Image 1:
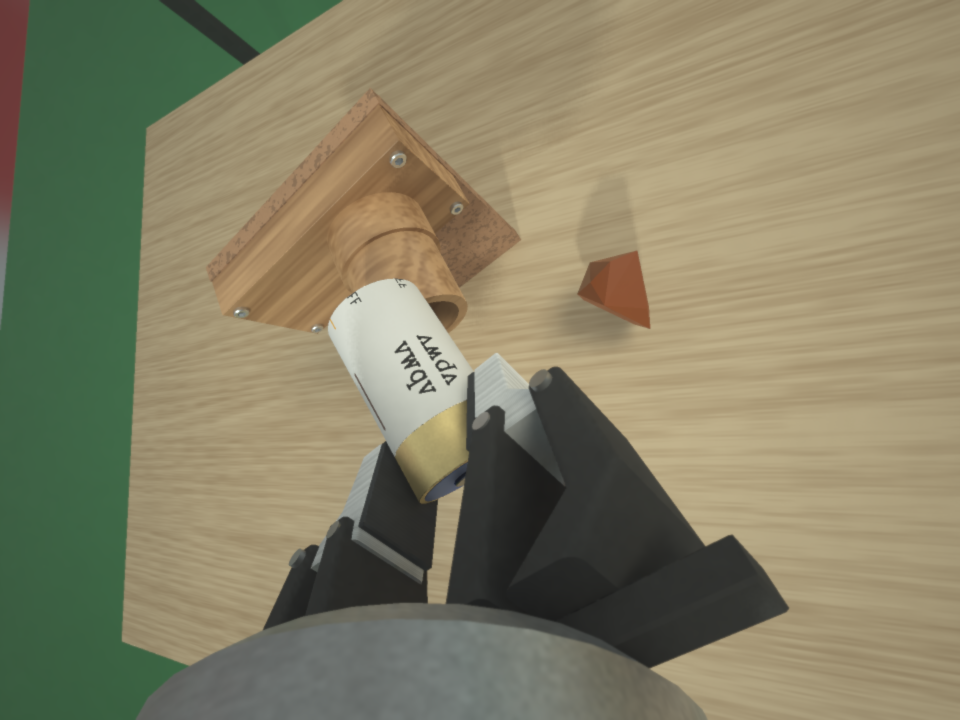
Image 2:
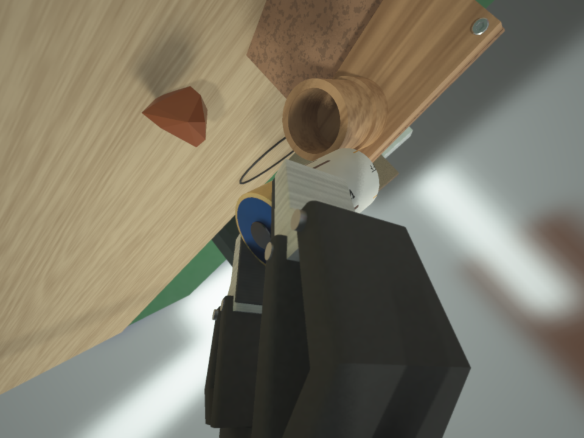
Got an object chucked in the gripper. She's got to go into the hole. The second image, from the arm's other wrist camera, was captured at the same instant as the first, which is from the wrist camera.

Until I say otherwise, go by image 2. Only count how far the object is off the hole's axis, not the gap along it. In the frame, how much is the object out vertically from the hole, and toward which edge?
34.2 mm, toward the bottom edge
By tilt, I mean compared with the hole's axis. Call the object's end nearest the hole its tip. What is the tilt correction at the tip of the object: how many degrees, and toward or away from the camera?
6° away from the camera
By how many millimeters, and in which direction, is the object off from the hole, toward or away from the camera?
14.9 mm toward the camera
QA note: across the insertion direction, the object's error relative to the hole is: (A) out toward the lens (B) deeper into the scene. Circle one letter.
A
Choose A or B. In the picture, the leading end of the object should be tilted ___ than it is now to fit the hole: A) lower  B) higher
A
